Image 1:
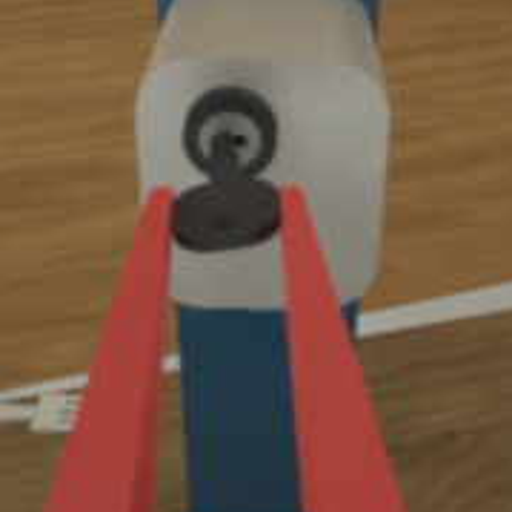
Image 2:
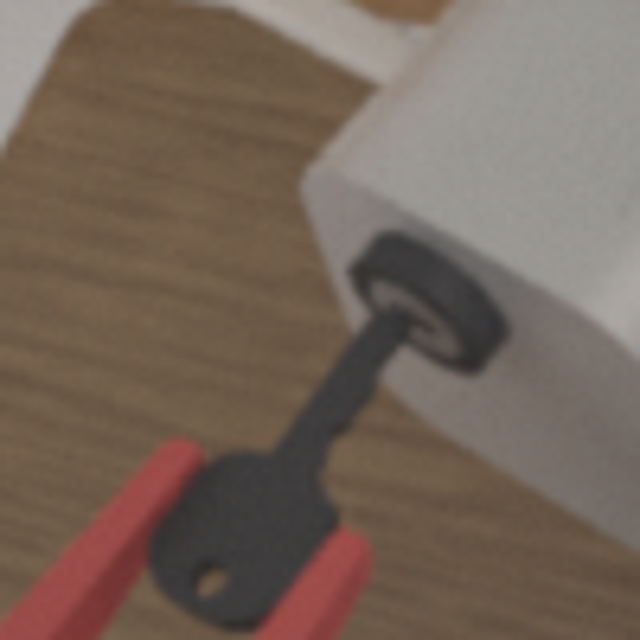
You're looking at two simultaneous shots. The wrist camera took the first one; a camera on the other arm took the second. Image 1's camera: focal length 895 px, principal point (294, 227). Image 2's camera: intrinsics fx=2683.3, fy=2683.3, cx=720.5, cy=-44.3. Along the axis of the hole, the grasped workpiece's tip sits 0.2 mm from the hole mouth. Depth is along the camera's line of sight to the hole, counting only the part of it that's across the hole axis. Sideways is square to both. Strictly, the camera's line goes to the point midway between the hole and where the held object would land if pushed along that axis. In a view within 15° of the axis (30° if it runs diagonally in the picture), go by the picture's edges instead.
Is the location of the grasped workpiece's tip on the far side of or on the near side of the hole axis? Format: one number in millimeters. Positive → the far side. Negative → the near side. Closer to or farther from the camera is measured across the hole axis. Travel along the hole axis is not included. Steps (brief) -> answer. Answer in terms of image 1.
Image 1: tip at (226, 133), hole at (229, 140)
Image 2: tip at (407, 311), hole at (415, 319)
Let g be the gap along the axis, d the offset away from image 1's camera, and s the offset to the right in image 1
s ≈ -0.9 mm
In image 1 it looks -1.2 mm out along the axis: 0.45 g + 0.9 d + 0.01 s = -1.2
In image 2 it looks -0.1 mm out along the axis: 0.95 g + 0.29 d - 0.09 s = -0.1
Solving: g = 0.3 mm, d = -1.4 mm
So: -1.4
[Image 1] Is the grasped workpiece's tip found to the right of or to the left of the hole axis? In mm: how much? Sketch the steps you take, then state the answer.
Tip at (226, 133), hole at (229, 140)
Gap along the axis ≈ 0.2 mm
Pushed straight in, it lands at (226, 133)
Its miss has a component of 4.6 px left
Scale that way ≈ 5.12 px/mm
Offset = 4.6 / 5.12 = 0.9 mm
So: 0.9 mm left
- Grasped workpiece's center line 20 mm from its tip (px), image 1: (226, 183)
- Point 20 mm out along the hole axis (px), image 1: (223, 190)
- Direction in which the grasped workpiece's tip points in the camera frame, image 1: [-0.07, -0.53, 0.85]
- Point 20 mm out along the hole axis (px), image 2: (300, 462)
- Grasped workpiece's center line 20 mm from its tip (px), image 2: (301, 459)
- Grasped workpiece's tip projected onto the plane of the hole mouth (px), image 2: (408, 310)
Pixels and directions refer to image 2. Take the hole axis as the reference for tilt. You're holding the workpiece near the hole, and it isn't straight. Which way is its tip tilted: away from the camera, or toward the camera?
away
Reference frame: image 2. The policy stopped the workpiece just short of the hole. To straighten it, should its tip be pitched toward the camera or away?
Its tip should be pitched toward the camera.
